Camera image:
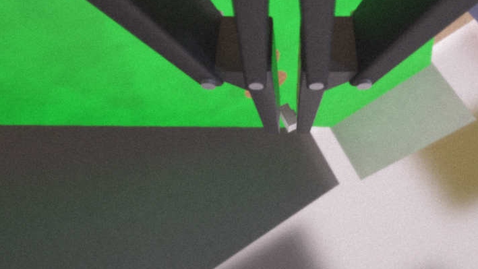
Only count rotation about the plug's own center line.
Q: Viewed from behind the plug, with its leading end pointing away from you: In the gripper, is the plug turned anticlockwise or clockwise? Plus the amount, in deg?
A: 28° anticlockwise
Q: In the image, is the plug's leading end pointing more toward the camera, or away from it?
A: away
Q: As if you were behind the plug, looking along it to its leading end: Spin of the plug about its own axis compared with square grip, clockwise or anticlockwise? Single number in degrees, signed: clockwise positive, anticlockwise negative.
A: -28
